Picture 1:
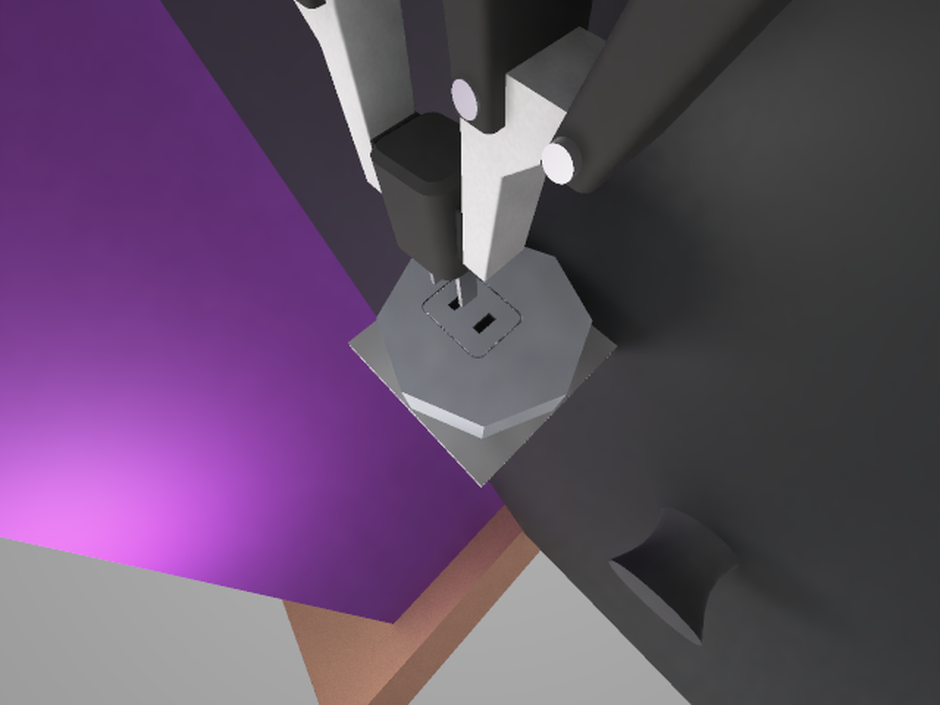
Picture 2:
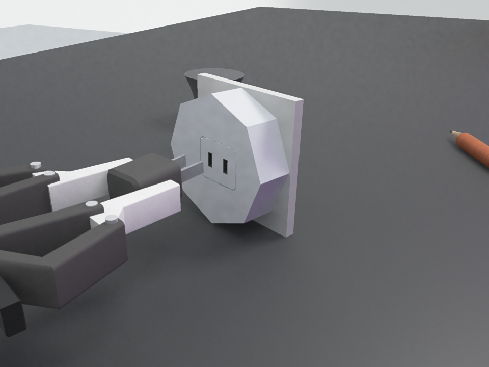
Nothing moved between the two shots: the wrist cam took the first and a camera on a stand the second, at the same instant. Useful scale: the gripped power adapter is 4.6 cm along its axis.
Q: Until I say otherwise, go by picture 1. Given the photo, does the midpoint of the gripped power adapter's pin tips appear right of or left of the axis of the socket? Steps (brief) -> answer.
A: Leading end at [454, 289], socket at [471, 311]
Gap along the axis ≈ 17.9 mm
Pushed straight in, it lands at [456, 317]
Its miss has a component of 15.3 px left
Scale that way ≈ 2.8 px/mm
Offset = 15.3 / 2.8 = 5.5 mm
Answer: left
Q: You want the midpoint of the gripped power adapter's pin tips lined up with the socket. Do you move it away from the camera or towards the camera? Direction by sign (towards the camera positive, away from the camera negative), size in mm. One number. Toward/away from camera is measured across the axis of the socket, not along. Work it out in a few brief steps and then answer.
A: Picture 1: leading end at [454, 289], socket at [471, 311]
Picture 2: leading end at [194, 163], socket at [217, 163]
Let g be the gap along the axis, d the offset away from picture 1's camera, and s the offset to the right in picture 1
s ≈ -5.5 mm
In picture 1 it looks 6.9 mm out along the axis: 0.49 g + 0.87 d + 0.04 s = 6.9
In picture 2 it looks 11.5 mm out along the axis: 0.8 g - 0.2 d + 0.57 s = 11.5
Solving: g = 17.8 mm, d = -1.9 mm
Answer: -1.9
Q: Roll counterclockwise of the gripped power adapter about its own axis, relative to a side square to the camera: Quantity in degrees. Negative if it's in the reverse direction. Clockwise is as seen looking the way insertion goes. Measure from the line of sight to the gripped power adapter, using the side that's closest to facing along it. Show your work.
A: Across its leading end, its midline runs from [447, 295] to [461, 283]
Square to the camera, that would run from [444, 291] to [464, 288]
So it's rolled about 36° counterclockwise
Answer: 36
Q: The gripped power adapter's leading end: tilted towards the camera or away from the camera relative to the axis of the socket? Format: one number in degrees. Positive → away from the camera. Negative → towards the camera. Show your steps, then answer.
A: If it were straight, the gripped power adapter would be seen about 33° from end-on
It's seen about 39° from end-on
Its back end leans 39 - 33 = 6° away from the camera, so its leading end points towards the camera
Answer: -6
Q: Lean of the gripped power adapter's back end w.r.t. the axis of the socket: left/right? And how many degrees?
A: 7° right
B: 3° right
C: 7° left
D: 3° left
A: D
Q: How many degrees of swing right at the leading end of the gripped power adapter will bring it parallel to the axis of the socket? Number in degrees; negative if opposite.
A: -3
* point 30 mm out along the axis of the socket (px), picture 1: [472, 259]
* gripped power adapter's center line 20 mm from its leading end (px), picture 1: [447, 241]
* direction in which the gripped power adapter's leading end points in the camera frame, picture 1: [0.06, 0.47, 0.88]
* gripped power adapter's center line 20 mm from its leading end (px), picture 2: [164, 175]
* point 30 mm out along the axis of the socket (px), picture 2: [172, 177]
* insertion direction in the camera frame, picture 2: [0.73, -0.27, 0.63]
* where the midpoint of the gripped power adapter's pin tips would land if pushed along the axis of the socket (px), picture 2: [220, 155]
